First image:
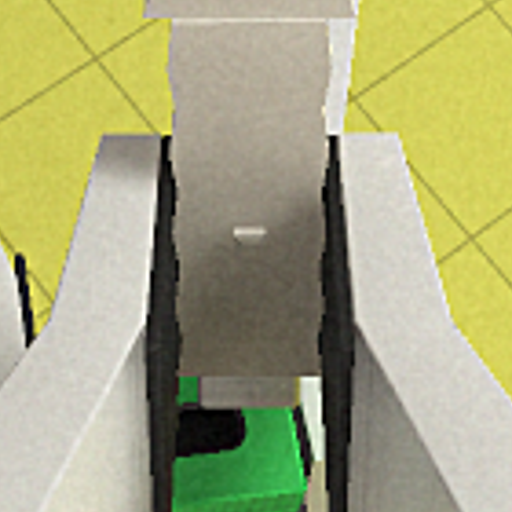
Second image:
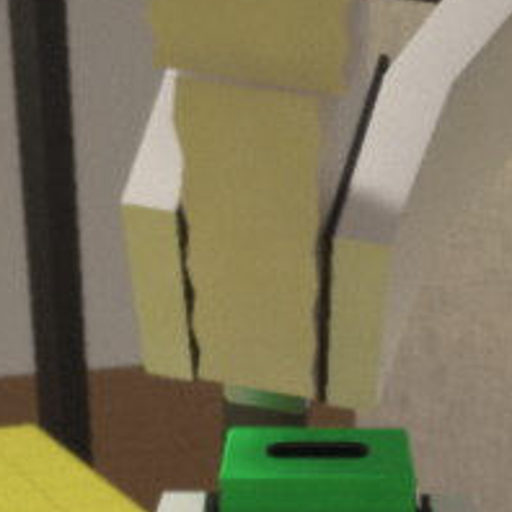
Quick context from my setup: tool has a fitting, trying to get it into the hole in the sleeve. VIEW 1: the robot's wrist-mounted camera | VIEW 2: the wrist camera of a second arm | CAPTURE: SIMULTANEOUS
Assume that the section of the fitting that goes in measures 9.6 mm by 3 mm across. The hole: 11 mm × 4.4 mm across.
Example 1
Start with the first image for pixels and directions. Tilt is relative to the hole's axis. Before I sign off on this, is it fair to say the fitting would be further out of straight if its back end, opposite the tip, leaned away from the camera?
Yes
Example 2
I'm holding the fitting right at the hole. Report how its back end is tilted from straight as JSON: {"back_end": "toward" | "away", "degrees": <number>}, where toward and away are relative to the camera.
{"back_end": "away", "degrees": 26}
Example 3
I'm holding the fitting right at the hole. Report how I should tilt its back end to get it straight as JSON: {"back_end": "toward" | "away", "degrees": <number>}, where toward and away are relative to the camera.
{"back_end": "toward", "degrees": 26}
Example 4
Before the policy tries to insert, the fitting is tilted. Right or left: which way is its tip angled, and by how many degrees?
Right, 13 degrees
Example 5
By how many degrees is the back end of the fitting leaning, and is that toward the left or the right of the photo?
13°, toward the left.
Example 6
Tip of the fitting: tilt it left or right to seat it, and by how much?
Left by 13°
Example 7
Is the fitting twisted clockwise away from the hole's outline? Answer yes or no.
Yes
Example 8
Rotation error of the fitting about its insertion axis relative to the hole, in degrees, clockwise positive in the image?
+12
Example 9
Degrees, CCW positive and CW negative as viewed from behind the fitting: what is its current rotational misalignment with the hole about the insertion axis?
-12°
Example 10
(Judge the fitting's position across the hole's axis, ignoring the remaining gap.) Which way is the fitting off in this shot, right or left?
It's off to the right.
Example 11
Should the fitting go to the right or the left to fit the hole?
It should go to the left.
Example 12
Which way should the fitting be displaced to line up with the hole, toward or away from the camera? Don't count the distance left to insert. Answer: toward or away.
toward
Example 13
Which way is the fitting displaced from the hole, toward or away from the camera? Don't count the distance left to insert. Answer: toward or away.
away
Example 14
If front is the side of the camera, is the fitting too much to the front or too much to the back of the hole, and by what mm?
Too much to the back, 2 mm.
